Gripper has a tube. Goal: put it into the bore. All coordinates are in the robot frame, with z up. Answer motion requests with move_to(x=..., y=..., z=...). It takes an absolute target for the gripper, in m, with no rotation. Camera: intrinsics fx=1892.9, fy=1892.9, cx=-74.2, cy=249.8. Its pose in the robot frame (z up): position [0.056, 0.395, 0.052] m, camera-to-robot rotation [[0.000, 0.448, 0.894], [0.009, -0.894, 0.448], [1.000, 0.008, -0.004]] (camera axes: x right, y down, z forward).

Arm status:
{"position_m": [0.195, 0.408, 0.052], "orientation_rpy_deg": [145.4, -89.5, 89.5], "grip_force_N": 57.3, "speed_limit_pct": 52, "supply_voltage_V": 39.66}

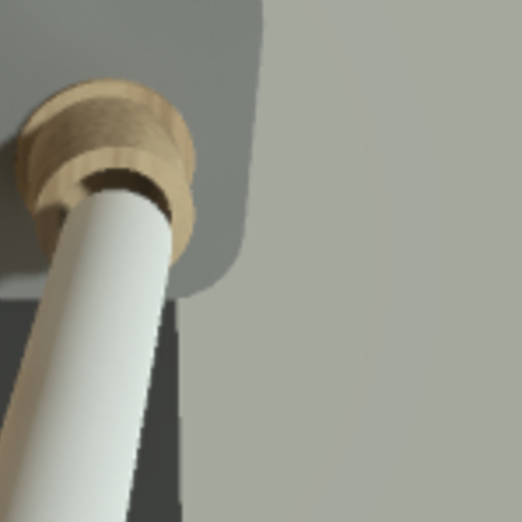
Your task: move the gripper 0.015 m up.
move_to(x=0.195, y=0.408, z=0.067)
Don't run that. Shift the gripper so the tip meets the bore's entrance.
move_to(x=0.197, y=0.412, z=0.052)
